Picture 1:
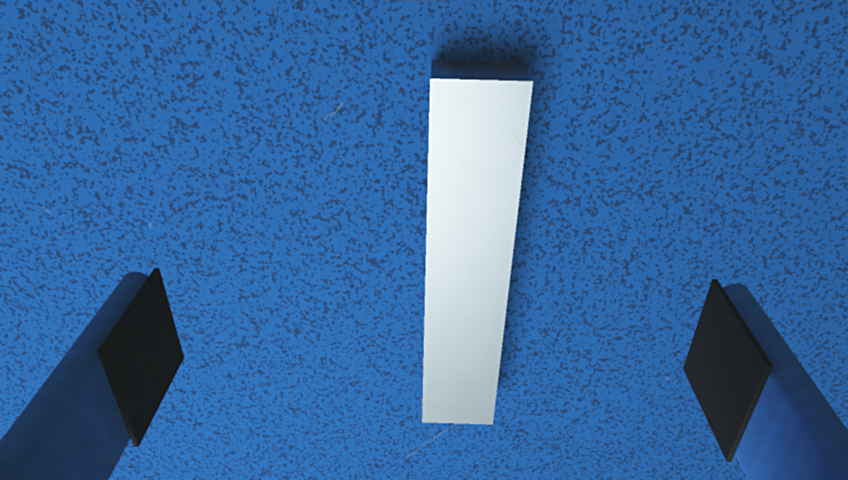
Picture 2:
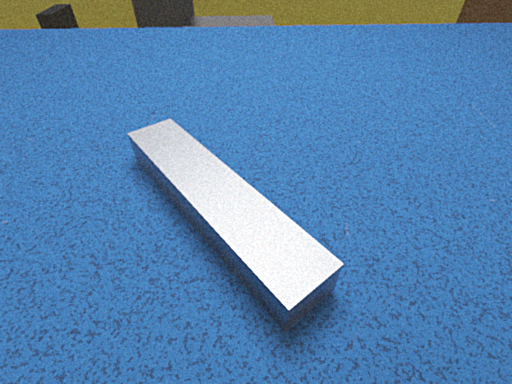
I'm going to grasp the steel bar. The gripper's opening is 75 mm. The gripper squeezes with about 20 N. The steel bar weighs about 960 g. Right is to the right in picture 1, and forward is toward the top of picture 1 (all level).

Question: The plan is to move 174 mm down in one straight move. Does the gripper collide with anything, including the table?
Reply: Yes.
